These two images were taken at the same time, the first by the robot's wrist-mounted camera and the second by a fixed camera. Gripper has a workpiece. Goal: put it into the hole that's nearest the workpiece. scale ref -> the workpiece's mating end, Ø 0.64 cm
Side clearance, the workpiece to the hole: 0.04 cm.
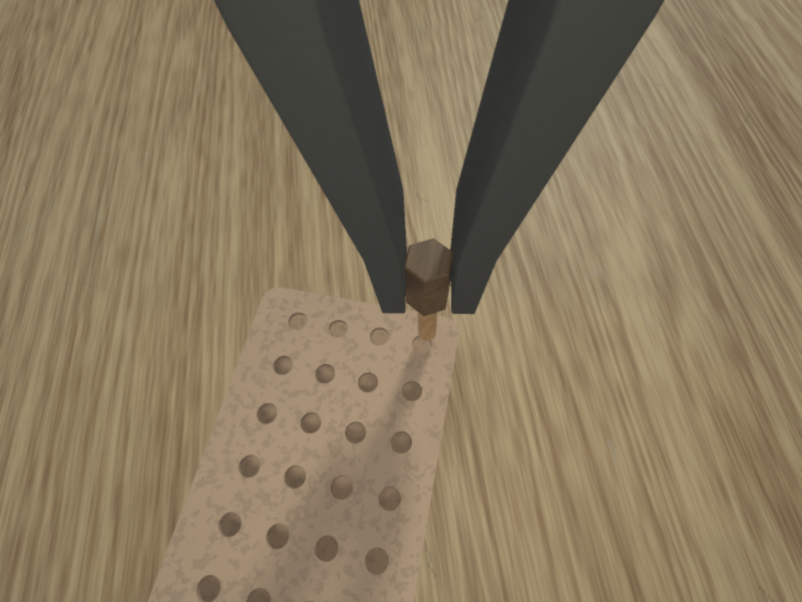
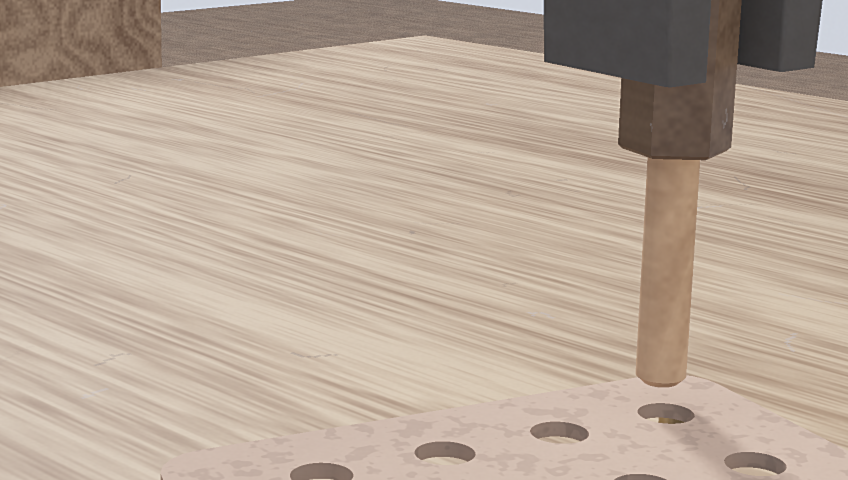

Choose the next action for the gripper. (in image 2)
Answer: Shift the workpiece 1.0 mm right and 3.5 mm closer to the camera. Then slide it straight in.
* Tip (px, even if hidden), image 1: [427, 333]
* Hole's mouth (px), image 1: [421, 344]
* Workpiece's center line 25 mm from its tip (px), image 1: [427, 304]
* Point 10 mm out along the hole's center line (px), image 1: [421, 334]
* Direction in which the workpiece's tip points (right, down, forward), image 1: [0.04, 0.43, 0.90]
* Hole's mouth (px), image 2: [666, 413]
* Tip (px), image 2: [660, 381]
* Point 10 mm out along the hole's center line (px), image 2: [671, 337]
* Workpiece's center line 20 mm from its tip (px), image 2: [669, 230]
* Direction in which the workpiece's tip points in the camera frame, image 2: [-0.02, 0.96, 0.27]
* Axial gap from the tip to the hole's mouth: 2.9 mm
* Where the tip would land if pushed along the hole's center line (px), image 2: [658, 402]
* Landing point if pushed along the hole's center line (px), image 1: [426, 336]
